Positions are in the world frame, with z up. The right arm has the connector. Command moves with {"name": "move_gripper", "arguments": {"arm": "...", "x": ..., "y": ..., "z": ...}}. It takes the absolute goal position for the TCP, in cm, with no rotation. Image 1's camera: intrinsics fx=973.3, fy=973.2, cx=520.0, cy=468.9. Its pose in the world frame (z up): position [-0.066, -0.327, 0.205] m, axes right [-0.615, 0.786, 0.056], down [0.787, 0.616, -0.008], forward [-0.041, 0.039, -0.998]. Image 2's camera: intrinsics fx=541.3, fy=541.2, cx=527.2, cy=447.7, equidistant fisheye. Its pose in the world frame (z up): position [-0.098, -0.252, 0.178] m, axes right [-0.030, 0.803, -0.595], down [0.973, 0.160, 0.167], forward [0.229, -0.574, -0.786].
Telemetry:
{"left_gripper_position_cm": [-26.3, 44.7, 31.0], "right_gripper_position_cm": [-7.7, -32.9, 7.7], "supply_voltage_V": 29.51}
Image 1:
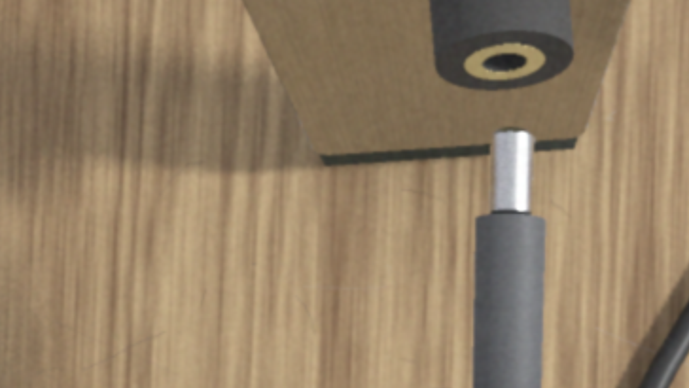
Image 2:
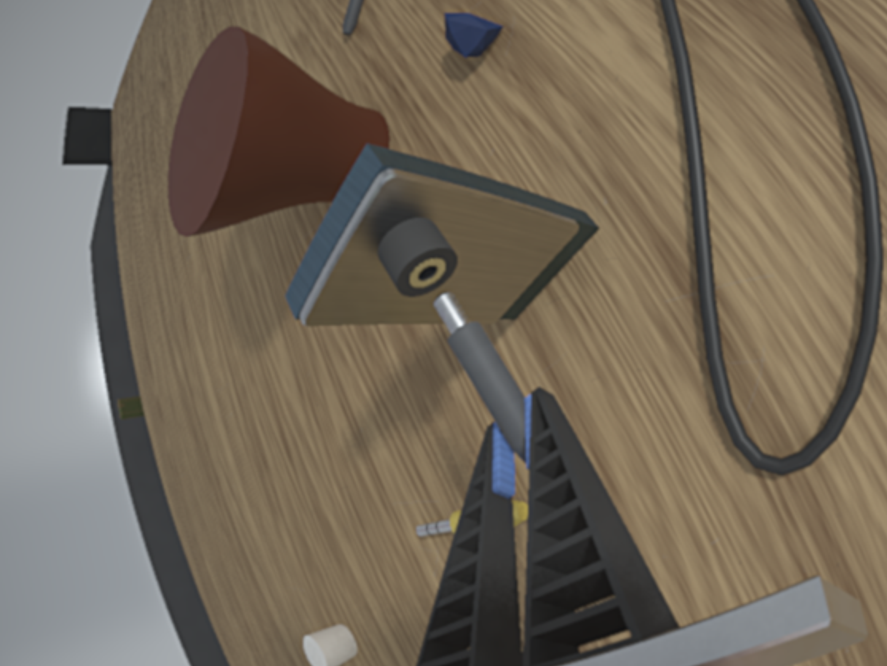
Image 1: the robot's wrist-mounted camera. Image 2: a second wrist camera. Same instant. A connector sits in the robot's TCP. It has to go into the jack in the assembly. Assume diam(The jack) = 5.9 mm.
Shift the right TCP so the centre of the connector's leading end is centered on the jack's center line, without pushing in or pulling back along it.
{"name": "move_gripper", "arguments": {"arm": "right", "x": -7.7, "y": -32.9, "z": 7.6}}
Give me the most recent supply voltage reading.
29.51 V
